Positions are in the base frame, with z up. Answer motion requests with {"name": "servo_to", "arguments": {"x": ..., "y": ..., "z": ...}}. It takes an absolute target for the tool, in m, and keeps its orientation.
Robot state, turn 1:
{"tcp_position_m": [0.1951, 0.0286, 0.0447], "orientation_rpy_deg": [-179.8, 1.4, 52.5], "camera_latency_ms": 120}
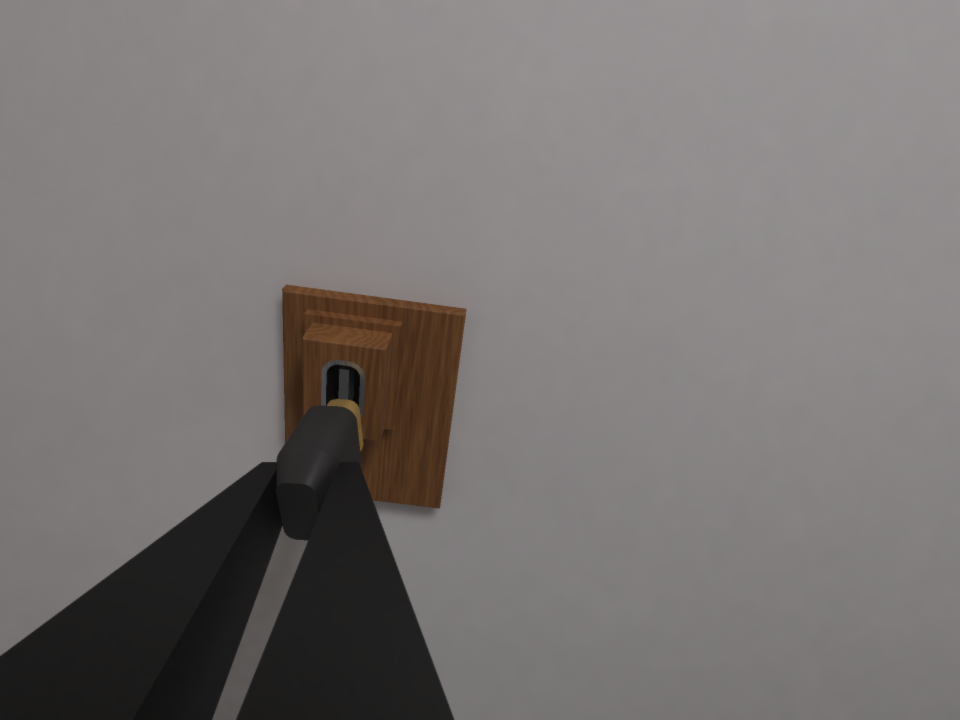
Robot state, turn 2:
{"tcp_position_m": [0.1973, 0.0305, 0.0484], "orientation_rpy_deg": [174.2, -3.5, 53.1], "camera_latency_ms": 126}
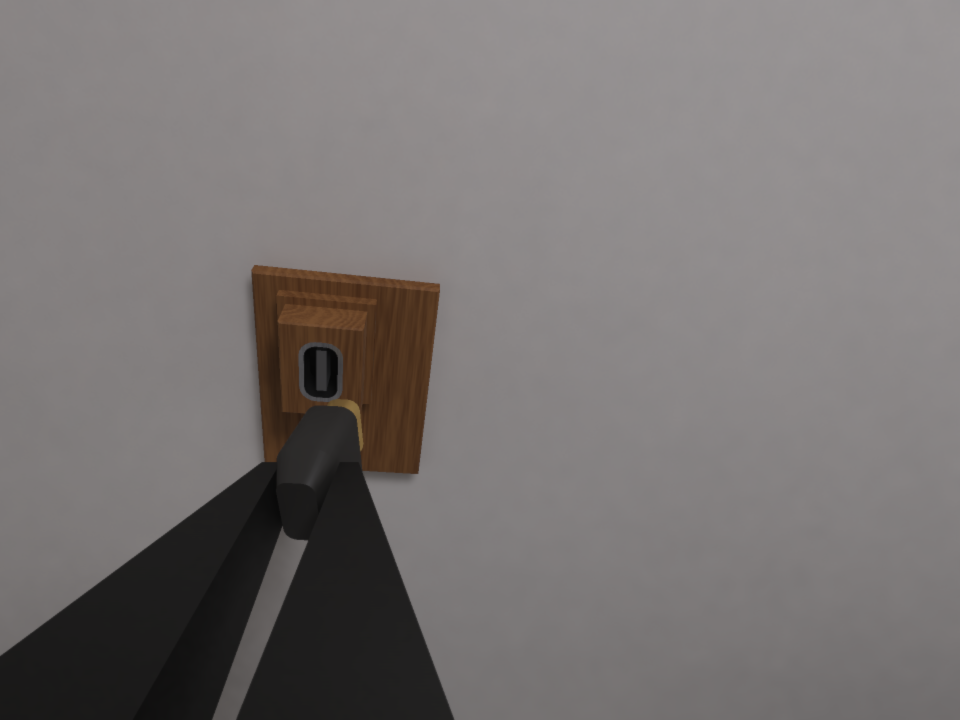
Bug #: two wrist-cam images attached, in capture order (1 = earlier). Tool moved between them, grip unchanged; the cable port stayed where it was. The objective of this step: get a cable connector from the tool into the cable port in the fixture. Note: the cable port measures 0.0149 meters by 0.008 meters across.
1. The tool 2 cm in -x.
{"name": "servo_to", "arguments": {"x": 0.1773, "y": 0.0305, "z": 0.0484}}
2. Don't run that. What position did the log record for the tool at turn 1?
[0.1951, 0.0286, 0.0447]
